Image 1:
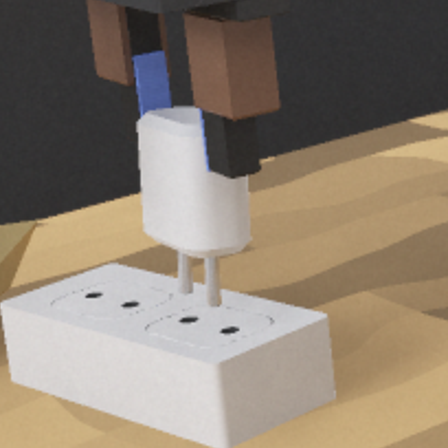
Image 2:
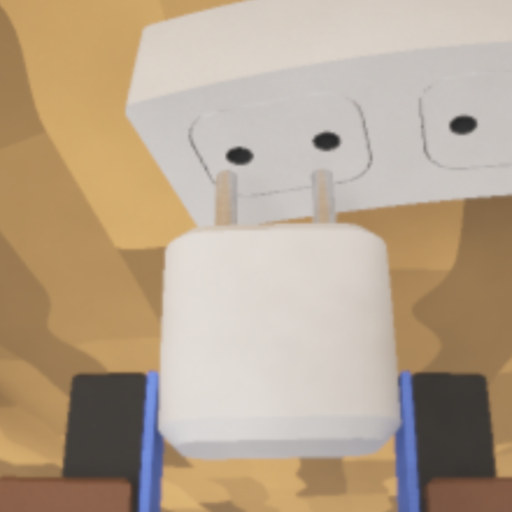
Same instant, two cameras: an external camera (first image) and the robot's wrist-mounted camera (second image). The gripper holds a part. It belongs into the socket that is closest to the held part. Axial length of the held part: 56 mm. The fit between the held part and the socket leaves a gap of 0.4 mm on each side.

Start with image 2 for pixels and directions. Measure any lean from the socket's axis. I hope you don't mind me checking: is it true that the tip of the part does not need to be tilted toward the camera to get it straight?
Yes
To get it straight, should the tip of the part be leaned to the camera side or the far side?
Lean it 4.6° to the far side.
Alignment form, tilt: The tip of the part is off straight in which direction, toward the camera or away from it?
The tip is off straight by 4.6° toward the camera.
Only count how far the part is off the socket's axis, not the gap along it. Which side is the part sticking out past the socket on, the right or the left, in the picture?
left
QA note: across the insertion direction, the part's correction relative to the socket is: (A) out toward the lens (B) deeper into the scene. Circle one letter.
B
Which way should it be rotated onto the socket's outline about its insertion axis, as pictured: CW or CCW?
CCW
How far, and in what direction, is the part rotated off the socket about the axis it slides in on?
14.4 degrees clockwise
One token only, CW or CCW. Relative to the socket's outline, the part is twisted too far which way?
CW
